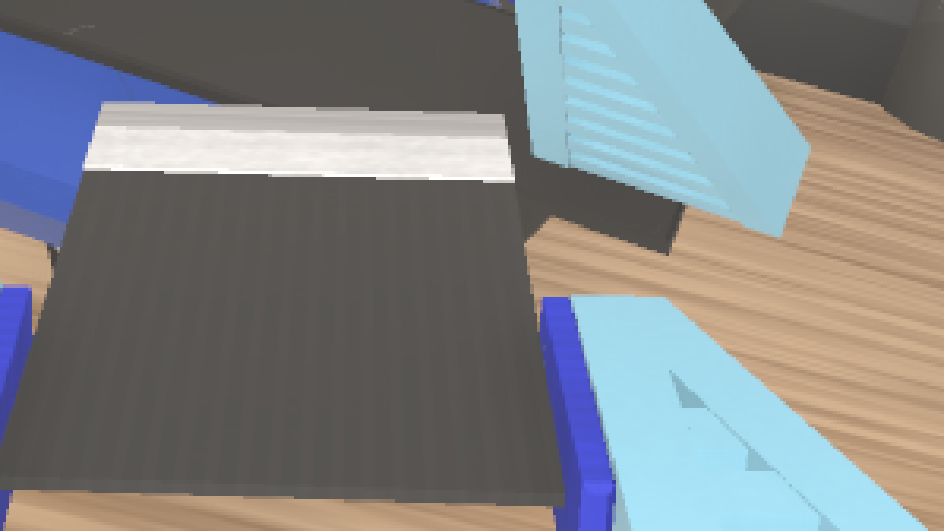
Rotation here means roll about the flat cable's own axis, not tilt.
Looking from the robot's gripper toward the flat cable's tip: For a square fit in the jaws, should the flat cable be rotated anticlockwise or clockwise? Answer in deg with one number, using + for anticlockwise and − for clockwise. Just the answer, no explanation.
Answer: 0
